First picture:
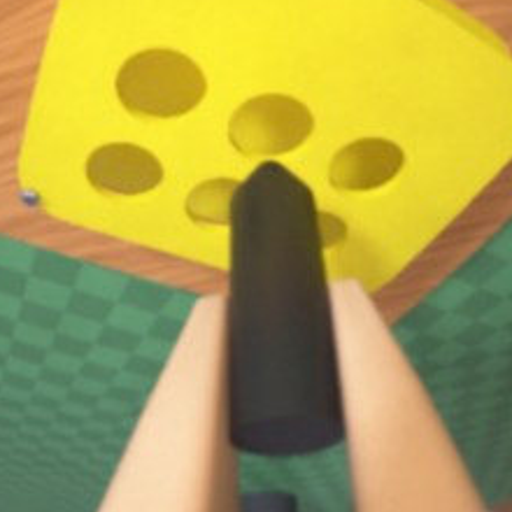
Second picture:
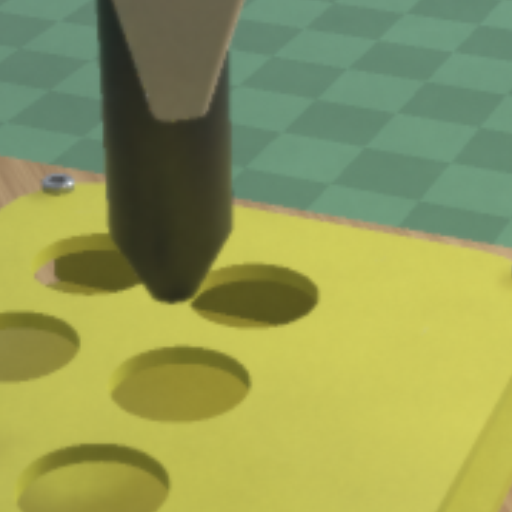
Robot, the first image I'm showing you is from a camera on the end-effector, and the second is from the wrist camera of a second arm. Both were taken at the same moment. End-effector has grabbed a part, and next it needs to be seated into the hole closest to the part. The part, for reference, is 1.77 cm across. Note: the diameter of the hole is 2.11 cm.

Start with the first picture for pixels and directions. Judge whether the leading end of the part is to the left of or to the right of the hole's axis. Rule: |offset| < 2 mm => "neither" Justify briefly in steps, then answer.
Tip at [270, 171], hole at [271, 130]
Gap along the axis ≈ 14.9 mm
Pushed straight in, it lands at [267, 131]
Its miss has a component of 4.7 px left
Scale that way ≈ 4.17 px/mm
Offset = 4.7 / 4.17 = 1.1 mm
=> neither
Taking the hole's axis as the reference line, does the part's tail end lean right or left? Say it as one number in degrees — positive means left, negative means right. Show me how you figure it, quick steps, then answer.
Tip at [270, 171]
50 mm back along its center line: [284, 380]
If it were straight, that would be at [283, 379]
The difference has a component of 1.3 px right
At about 6.33 px/mm, that's 1.3 / 6.33 = 0.2 mm
Its tail end leans asin(0.2 / 50) = 0° that way
=> 0
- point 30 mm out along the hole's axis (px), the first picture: [279, 219]
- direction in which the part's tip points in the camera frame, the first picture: [0.00, -0.73, 0.68]
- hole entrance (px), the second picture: [179, 383]
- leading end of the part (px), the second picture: [173, 291]
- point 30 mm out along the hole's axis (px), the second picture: [174, 202]
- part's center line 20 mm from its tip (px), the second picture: [168, 168]
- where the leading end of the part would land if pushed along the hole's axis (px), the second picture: [175, 379]
